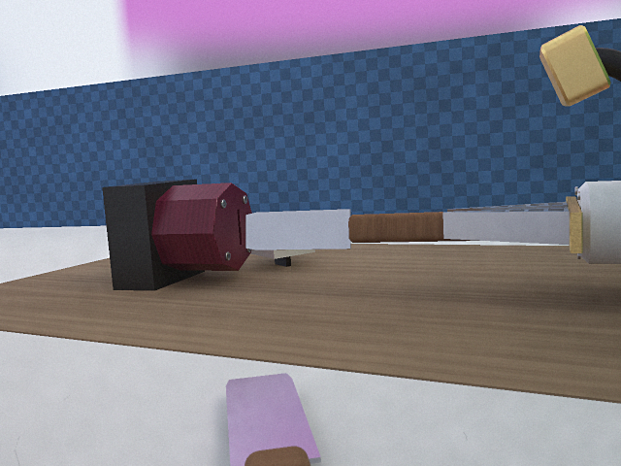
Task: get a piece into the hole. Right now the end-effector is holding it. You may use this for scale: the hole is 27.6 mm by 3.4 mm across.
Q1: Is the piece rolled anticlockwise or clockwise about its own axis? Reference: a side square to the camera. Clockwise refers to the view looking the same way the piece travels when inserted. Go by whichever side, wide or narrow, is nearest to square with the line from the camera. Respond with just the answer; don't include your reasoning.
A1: clockwise
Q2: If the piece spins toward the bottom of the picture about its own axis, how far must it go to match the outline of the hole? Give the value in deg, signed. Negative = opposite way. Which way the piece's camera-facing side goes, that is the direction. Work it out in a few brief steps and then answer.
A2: Across its tip, its midline runs from (246, 247) to (246, 215)
Matched to the hole, that would run from (247, 247) to (244, 215)
So it's rolled about 12° toward the top of the picture
Final answer: 12
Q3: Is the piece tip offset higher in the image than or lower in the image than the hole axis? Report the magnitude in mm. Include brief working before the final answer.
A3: Tip at (246, 231), hole at (239, 227)
Gap along the axis ≈ 28.5 mm
Pushed straight in, it lands at (210, 232)
Its miss has a component of 4.0 px toward the bottom of the picture
Scale that way ≈ 1.35 px/mm
Offset = 4.0 / 1.35 = 3.0 mm
Final answer: lower, 3.0 mm
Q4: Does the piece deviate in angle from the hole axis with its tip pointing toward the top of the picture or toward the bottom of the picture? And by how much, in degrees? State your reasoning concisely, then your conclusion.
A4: Tip at (246, 231)
50 mm back along its center line: (314, 229)
If it were straight, that would be at (313, 230)
The difference has a component of 0.4 px toward the top of the picture
At about 1.51 px/mm, that's 0.4 / 1.51 = 0.3 mm
Its rear end leans asin(0.3 / 50) = 0° that way
Final answer: 0°
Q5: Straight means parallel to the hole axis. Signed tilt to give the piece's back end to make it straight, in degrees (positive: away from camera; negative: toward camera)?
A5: -2°
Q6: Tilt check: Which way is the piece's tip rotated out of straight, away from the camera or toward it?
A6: The tip is rotated 2° toward the camera.
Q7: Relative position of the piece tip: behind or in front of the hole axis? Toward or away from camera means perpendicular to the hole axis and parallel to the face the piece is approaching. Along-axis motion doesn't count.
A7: in front
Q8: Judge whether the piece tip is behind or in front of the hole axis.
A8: in front
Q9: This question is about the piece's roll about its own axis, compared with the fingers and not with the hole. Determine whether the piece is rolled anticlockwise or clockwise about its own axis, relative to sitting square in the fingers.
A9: clockwise
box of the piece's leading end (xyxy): [245, 215, 246, 247]
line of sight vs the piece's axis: 65°
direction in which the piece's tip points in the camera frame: [-0.94, 0.02, 0.33]
